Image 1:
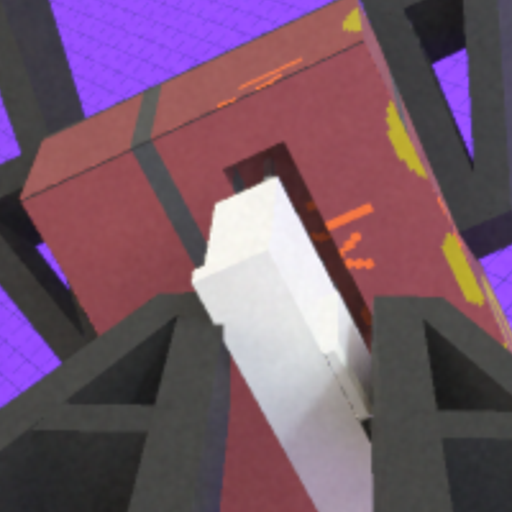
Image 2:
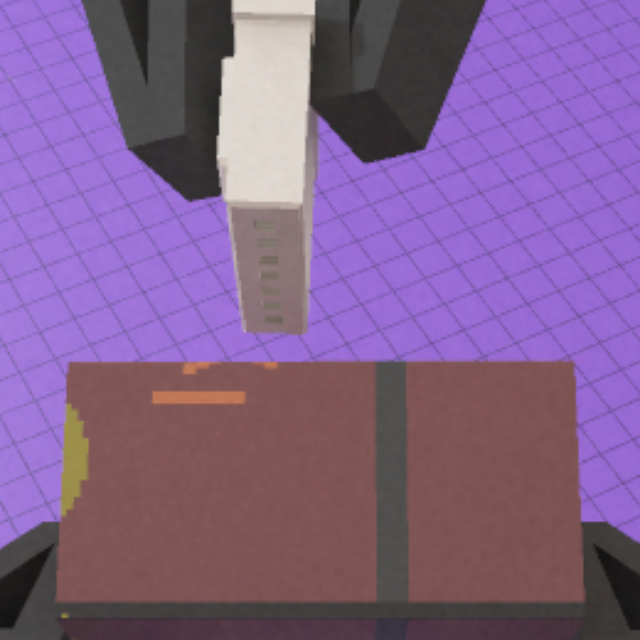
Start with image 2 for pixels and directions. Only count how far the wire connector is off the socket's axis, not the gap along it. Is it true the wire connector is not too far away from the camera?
Yes
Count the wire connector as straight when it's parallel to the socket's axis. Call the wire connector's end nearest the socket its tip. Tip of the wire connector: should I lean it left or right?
Right.
